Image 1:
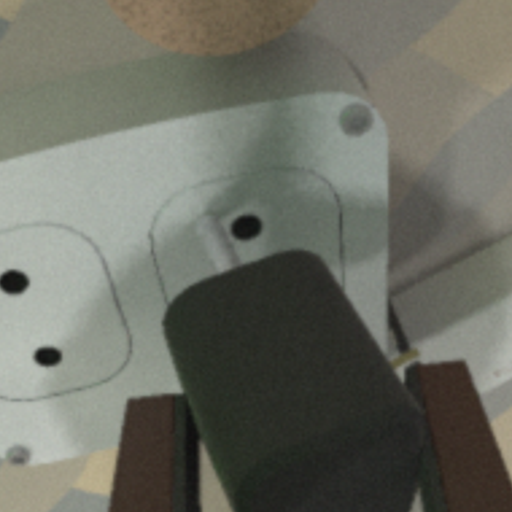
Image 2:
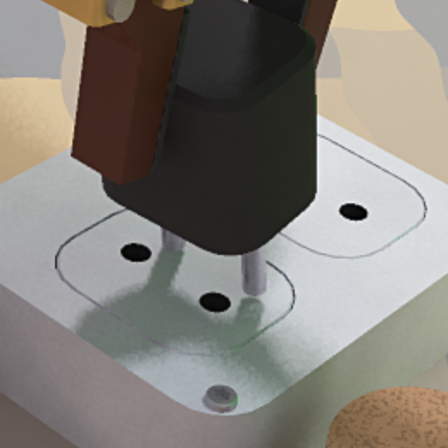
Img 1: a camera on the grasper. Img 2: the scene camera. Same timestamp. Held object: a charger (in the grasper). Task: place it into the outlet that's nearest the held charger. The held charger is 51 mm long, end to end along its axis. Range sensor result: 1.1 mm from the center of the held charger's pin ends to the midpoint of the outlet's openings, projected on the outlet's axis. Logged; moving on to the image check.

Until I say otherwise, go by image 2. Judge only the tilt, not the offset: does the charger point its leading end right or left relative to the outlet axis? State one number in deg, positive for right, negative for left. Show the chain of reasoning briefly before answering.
Leading end at [213, 267]
50 mm back along its center line: [199, 40]
If it were straight, that would be at [249, 24]
The difference has a component of 48.0 px left
At about 6.21 px/mm, that's 48.0 / 6.21 = 7.7 mm
Its back end leans asin(7.7 / 50) = 9° that way, so its leading end points right
Answer: 9

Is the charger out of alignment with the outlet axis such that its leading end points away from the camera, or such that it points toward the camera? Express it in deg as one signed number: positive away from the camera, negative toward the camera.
6

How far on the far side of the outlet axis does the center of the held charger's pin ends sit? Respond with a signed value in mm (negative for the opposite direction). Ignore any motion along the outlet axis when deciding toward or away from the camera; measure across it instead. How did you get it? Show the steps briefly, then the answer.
Image 2: leading end at [213, 267], outlet at [175, 277]
Image 1: leading end at [215, 265], outlet at [253, 269]
Let g be the gap along the axis, d the offset away from image 2's camera, and s the offset to the right in image 2
s ≈ 6.7 mm
In image 2 it looks 2.7 mm out along the axis: 0.79 g + 0.61 d - 0.01 s = 2.7
In image 1 it looks -6.1 mm across the axis (right is positive): -0.85 d - 0.53 s = -6.1
Solving: g = 1.2 mm, d = 3.0 mm
Answer: 3.0

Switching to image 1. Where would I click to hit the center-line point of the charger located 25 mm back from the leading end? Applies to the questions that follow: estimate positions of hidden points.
[267, 369]

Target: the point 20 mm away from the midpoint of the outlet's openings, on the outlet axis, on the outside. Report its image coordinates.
[274, 349]

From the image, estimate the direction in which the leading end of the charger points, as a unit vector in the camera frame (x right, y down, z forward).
[-0.45, -0.74, 0.50]

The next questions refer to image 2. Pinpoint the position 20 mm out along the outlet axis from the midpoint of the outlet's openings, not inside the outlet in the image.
[186, 186]

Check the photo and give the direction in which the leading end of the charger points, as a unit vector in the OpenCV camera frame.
[0.08, 0.69, 0.72]

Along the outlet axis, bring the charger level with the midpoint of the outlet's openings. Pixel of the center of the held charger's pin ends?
[213, 271]

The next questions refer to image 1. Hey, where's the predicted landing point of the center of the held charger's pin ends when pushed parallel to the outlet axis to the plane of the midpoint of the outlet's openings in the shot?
[214, 261]
